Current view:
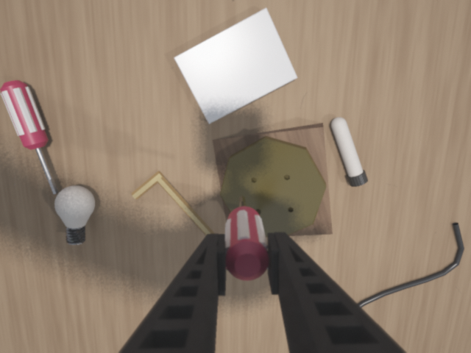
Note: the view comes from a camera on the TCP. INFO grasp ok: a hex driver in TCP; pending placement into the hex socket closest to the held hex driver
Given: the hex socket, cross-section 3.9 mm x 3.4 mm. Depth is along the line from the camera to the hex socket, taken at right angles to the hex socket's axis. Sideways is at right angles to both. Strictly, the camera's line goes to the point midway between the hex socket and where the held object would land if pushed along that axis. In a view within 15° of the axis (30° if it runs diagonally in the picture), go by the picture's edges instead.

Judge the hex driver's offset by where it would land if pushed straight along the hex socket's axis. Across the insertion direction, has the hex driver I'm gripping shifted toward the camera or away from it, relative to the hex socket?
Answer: It has shifted toward the camera.

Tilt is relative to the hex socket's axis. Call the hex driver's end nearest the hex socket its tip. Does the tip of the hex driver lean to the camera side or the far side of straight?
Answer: It leans to the far side, by 8°.

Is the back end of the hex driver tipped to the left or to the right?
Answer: right

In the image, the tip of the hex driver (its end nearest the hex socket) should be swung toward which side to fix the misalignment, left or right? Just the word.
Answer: right
